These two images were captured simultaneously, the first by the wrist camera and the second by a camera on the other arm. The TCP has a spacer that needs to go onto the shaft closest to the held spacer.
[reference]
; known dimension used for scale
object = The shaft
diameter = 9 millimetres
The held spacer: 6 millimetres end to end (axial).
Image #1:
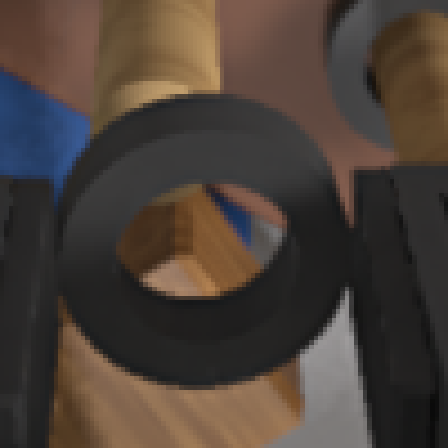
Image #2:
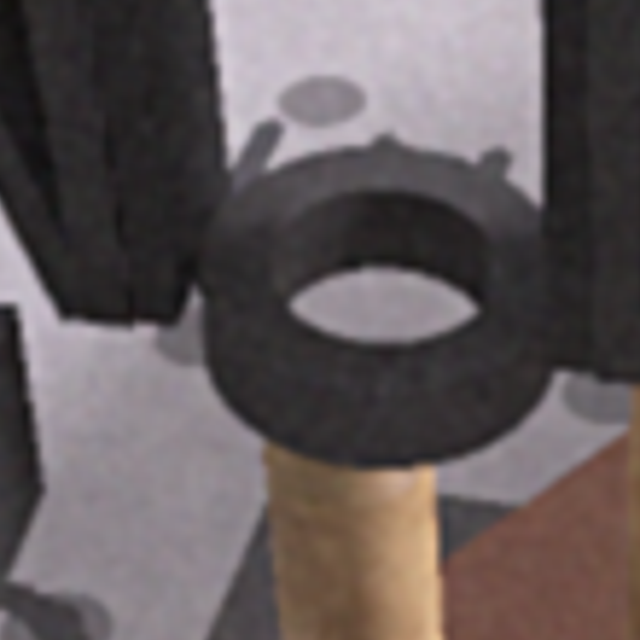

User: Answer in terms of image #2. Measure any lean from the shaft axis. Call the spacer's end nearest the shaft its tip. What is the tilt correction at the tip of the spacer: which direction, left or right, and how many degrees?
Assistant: Right, 3°
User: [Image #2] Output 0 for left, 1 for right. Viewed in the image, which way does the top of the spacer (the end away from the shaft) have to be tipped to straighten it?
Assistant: 0
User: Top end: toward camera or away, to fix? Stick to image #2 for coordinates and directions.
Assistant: away
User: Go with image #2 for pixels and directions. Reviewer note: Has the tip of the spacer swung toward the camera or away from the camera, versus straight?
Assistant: The tip has swung 4° away from the camera.
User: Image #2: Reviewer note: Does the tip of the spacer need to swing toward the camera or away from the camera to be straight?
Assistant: The tip needs to swing 4° toward the camera.
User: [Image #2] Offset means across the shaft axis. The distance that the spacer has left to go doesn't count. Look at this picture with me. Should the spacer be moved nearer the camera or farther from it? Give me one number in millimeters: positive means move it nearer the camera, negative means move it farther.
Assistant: -2.2 mm
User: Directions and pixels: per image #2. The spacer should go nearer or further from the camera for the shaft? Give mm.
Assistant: Further, 2.2 mm.
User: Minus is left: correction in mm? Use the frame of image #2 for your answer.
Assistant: -2.2 mm
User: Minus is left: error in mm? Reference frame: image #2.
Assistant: 2.2 mm
